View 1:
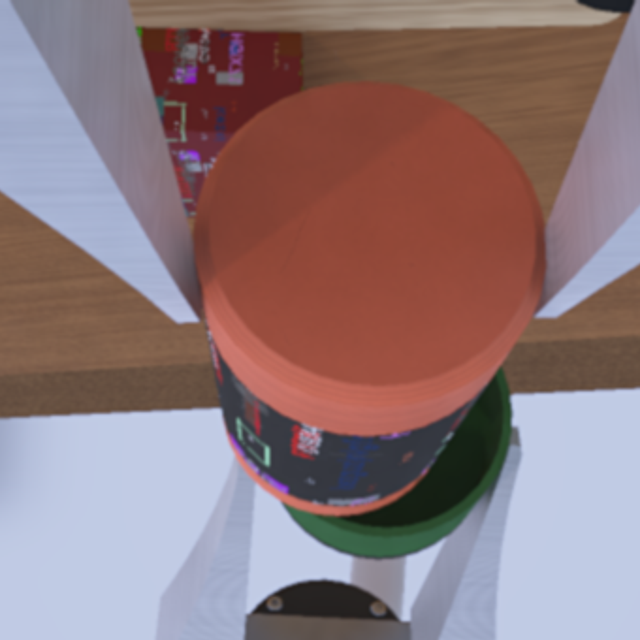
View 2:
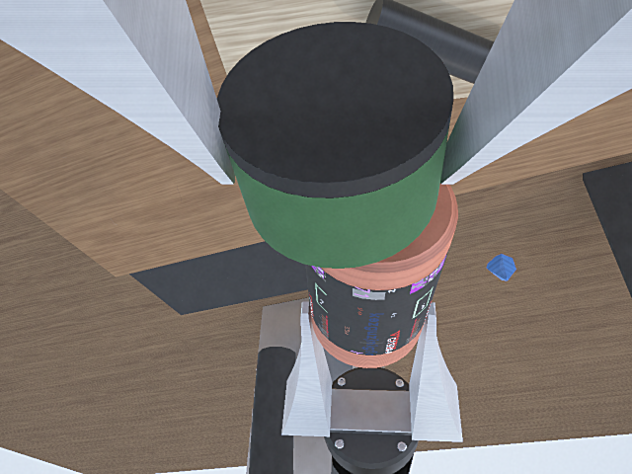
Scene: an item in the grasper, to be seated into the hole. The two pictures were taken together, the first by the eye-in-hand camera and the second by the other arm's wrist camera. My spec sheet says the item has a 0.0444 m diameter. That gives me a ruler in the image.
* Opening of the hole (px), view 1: (385, 410)
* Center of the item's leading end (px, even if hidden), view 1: (335, 407)
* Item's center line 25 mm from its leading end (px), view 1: (344, 365)
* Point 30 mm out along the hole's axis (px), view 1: (394, 361)
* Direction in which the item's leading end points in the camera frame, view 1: [-0.07, 0.24, 0.97]
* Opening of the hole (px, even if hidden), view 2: (340, 186)
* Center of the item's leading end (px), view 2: (378, 200)
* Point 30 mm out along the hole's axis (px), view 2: (345, 245)
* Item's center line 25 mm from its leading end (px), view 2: (373, 249)
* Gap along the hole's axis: 5.6 mm
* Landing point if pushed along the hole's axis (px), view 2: (378, 187)
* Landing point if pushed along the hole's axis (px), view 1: (334, 415)
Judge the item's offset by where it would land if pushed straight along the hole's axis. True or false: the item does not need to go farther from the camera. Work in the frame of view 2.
False
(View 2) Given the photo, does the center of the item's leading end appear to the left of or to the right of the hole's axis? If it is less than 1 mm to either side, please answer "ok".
Right
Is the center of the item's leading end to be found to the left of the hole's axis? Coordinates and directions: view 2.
No
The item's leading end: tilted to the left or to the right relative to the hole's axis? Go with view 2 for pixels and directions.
Right
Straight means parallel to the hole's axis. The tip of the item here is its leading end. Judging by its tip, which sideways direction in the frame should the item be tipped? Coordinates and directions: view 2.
Left
